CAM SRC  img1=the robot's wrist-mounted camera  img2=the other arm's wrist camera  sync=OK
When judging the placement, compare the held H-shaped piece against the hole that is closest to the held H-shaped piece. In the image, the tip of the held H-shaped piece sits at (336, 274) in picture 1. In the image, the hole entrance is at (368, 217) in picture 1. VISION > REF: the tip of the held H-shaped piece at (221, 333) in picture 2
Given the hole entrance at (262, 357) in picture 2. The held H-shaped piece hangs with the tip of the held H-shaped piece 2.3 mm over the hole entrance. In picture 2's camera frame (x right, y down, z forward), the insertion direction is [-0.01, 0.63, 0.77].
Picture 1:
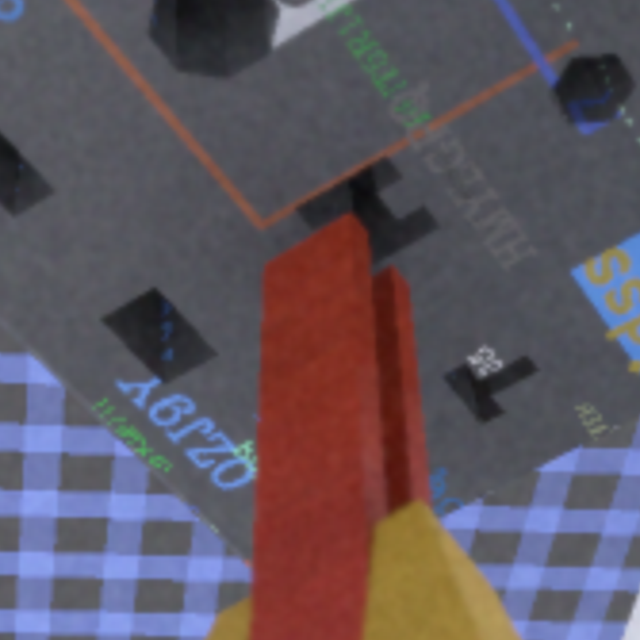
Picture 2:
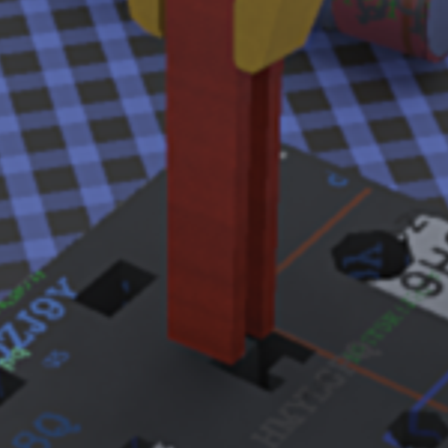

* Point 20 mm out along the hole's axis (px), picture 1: (401, 388)
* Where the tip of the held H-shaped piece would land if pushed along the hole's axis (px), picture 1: (334, 257)
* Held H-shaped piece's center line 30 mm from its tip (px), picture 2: (224, 68)
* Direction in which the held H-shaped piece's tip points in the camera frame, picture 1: [-0.03, -0.51, 0.86]
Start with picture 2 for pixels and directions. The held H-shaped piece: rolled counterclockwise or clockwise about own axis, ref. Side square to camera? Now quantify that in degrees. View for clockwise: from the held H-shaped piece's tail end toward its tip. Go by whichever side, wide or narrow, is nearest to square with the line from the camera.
Clockwise, 34 degrees
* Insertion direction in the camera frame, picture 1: [-0.10, -0.57, 0.82]
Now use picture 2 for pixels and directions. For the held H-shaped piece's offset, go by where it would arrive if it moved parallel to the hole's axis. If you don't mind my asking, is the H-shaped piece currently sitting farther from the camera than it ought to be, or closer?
farther
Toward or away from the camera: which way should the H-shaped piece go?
Toward the camera
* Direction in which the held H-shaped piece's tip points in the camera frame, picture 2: [-0.05, 0.71, 0.71]
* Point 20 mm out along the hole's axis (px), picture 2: (260, 199)
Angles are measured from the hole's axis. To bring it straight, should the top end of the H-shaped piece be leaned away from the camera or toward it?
Lean it 6 degrees toward the camera.
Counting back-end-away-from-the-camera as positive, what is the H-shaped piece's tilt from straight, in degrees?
6 degrees
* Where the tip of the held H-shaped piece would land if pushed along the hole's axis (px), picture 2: (221, 350)
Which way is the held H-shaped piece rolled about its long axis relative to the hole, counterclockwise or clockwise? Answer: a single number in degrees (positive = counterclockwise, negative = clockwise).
+2
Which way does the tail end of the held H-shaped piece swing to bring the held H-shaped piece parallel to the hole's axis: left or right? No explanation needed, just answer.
Left
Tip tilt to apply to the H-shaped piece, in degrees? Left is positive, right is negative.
-2°
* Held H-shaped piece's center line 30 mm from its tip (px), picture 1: (345, 541)
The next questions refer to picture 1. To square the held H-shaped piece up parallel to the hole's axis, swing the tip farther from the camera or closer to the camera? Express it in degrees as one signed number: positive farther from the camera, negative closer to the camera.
-5
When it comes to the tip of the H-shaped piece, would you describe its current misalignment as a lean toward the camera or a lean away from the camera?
Away
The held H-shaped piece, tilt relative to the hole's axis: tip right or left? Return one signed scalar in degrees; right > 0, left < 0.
+4
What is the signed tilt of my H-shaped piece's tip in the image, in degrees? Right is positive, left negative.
4°
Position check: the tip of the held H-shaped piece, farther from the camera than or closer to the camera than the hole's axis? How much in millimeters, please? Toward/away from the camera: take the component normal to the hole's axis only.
Farther, 3.2 mm
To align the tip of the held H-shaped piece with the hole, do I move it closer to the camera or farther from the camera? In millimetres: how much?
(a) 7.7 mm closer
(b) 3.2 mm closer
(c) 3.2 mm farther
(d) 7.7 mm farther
b
